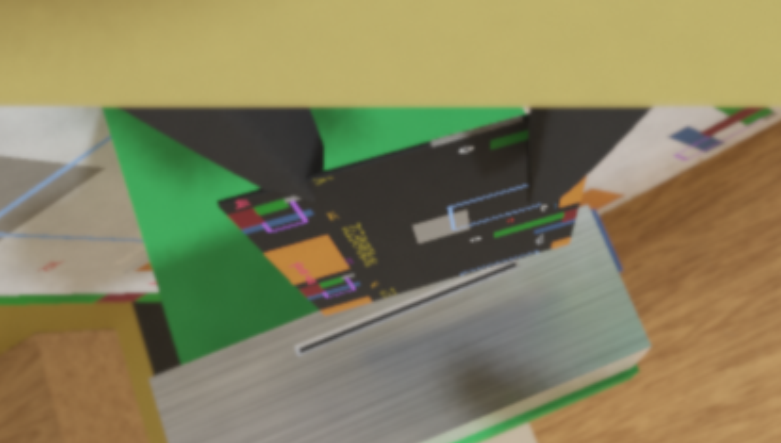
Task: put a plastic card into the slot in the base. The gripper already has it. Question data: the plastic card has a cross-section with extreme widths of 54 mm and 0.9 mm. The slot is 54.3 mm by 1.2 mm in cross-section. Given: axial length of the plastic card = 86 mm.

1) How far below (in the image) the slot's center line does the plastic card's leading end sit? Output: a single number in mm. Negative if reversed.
-1.8

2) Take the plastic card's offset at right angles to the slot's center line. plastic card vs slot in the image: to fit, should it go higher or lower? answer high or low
low

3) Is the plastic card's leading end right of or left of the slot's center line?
right

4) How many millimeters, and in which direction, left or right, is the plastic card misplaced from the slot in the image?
10.4 mm, right

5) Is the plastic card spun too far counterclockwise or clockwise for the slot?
Clockwise

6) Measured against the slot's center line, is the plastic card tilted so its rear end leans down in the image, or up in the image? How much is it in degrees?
0.0°

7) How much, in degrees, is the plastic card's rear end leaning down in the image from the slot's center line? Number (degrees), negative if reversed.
0.0

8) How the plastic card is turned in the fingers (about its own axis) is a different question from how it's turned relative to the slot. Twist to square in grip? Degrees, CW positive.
+16.7°

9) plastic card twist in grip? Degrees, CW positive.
-16.7°

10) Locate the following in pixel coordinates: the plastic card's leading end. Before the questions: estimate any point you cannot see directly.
[448, 277]

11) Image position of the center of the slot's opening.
[408, 306]

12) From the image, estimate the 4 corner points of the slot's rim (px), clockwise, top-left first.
[302, 346], [510, 262], [512, 267], [304, 351]

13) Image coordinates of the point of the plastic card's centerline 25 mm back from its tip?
[441, 251]

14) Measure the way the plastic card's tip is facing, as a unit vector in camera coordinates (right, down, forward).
[0.00, 0.31, 0.95]

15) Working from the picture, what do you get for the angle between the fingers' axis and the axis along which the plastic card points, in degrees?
0.0

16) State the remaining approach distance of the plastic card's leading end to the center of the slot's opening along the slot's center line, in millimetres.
Hard to tell when looking along the axis: probably 16 to 42 mm. A side view would settle it.

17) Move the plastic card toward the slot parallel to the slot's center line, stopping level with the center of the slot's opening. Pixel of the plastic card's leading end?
[453, 298]
